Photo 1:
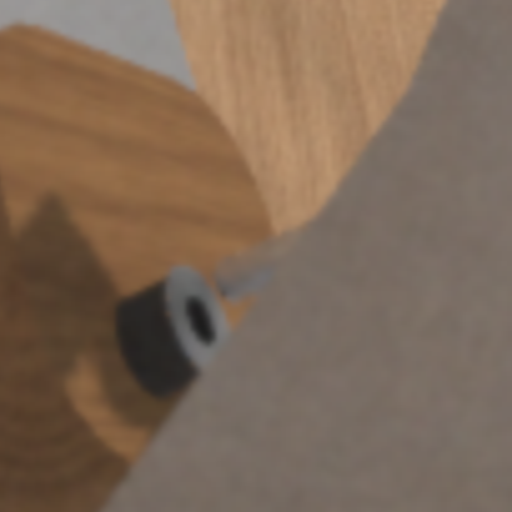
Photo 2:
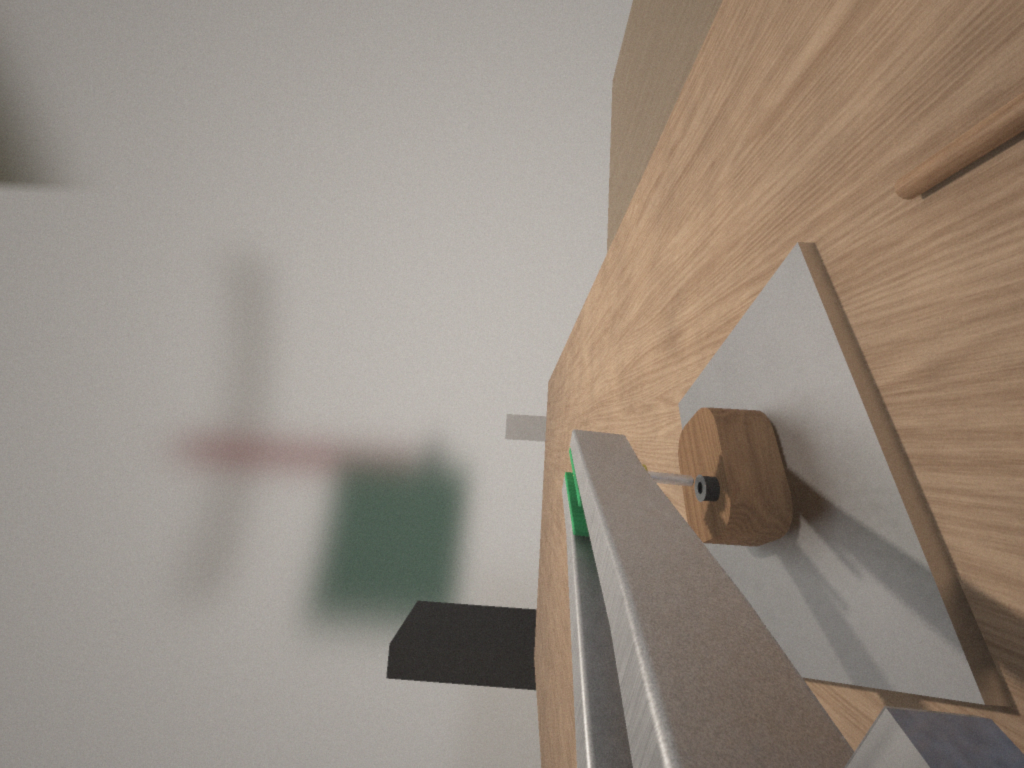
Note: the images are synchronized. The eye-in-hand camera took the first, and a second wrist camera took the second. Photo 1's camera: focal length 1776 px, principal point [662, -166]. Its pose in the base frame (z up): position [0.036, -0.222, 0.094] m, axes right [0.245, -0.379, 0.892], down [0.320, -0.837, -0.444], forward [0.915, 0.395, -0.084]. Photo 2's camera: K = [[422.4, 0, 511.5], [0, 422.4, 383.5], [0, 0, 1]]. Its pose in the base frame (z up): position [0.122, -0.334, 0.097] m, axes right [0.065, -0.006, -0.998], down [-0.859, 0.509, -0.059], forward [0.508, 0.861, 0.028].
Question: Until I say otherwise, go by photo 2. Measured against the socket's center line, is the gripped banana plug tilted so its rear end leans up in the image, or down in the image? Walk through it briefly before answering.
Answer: Tip at [692, 481]
10 mm back along its center line: [665, 478]
If it were straight, that would be at [665, 479]
The difference has a component of 1.0 px up in the image
At about 2.75 px/mm, that's 1.0 / 2.75 = 0.4 mm
Its rear end leans asin(0.4 / 10) = 2° that way, so its tip points down in the image
Final answer: up

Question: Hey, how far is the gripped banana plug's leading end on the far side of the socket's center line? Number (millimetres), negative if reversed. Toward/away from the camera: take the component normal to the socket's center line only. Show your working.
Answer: Photo 2: tip at [692, 481], socket at [700, 488]
Photo 1: tip at [222, 284], socket at [199, 320]
Let g be the gap along the axis, d the offset away from photo 2's camera, and s the offset downward in photo 2
s ≈ -2.3 mm
In photo 2 it looks 2.6 mm out along the axis: 0.92 g + 0.38 d = 2.6
In photo 1 it looks -1.9 mm across the axis (down is positive): -0.82 d - 0.57 s = -1.9
Solving: g = 1.2 mm, d = 3.9 mm
Final answer: 3.9

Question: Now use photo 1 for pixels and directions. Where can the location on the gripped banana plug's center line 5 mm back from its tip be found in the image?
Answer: [275, 261]

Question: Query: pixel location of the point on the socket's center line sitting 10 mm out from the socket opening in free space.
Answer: [307, 269]

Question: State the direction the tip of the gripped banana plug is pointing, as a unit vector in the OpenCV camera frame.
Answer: [-0.91, 0.40, 0.07]

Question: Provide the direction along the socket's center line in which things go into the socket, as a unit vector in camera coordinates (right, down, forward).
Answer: [-0.89, 0.44, 0.08]

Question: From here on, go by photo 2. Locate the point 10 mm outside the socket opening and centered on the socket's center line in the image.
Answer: [672, 486]

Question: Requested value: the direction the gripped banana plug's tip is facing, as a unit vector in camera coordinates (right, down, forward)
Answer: [0.99, 0.10, -0.01]

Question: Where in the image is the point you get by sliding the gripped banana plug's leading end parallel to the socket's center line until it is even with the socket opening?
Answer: [695, 481]

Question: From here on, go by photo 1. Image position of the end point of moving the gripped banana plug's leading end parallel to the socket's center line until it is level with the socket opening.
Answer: [209, 290]

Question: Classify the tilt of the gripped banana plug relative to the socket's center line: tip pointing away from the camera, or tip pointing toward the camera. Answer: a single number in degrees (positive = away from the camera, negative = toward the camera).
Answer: -1

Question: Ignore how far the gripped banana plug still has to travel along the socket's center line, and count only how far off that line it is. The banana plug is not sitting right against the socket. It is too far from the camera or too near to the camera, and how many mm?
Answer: Too far from the camera, by 4.1 mm.

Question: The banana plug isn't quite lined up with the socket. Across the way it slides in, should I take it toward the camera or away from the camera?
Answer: toward
